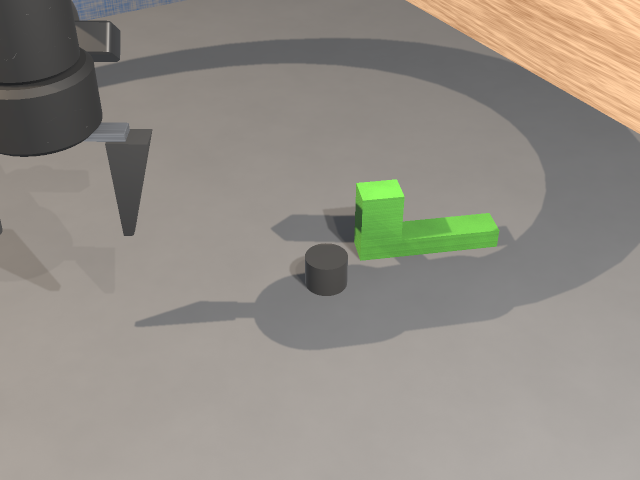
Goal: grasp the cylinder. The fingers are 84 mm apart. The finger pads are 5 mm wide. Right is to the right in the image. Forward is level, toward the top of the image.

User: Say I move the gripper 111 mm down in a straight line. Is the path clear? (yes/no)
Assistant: no
